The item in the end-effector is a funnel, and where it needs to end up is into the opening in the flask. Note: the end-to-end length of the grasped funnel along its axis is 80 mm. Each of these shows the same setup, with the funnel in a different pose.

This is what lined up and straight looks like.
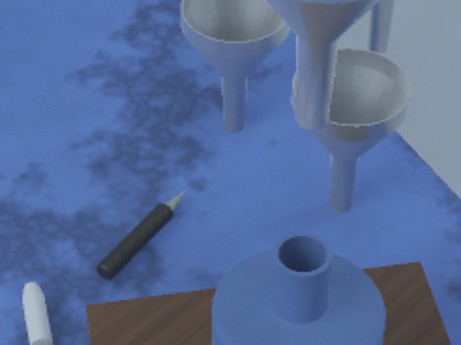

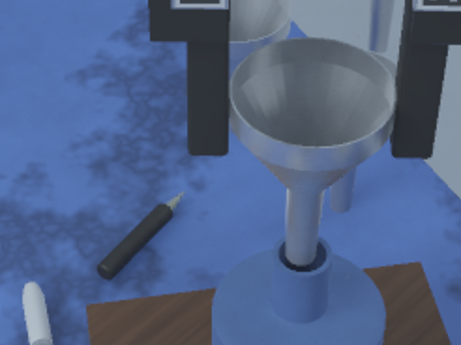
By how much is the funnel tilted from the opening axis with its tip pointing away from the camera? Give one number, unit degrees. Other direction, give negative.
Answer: 0
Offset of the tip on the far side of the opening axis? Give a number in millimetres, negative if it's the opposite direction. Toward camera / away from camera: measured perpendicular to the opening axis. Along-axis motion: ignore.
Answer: 0
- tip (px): (300, 254)

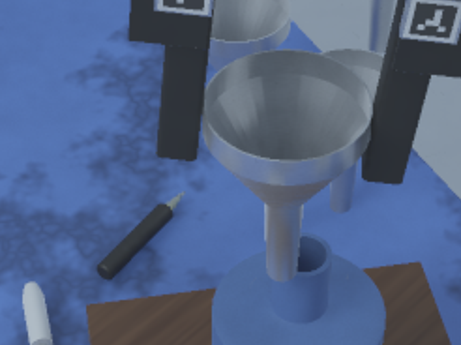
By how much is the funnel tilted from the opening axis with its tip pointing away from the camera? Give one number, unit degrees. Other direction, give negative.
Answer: -1
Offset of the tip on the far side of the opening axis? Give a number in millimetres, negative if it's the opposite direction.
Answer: -12
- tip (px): (281, 270)

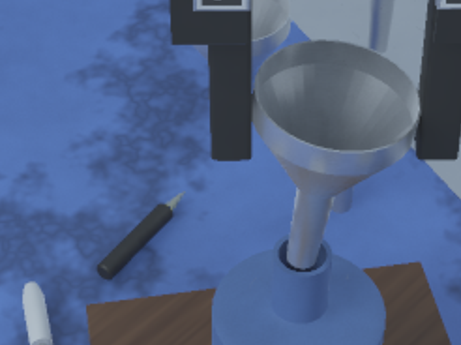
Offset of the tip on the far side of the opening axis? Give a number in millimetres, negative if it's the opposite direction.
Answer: -3
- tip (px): (301, 257)

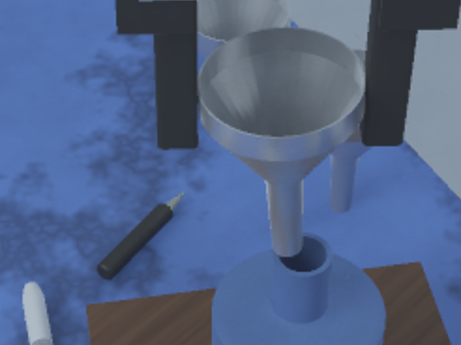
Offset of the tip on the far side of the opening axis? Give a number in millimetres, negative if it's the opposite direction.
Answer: -1
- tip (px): (287, 245)

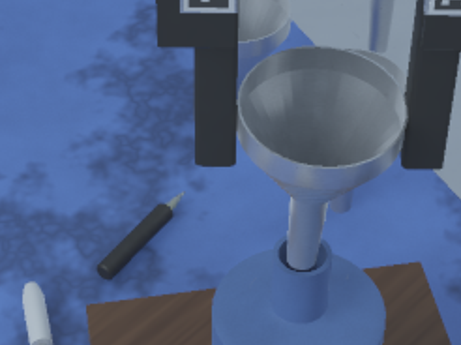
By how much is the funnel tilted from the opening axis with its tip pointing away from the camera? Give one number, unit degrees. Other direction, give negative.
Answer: 4
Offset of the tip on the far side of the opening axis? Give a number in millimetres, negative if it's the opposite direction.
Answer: -4
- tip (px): (301, 258)
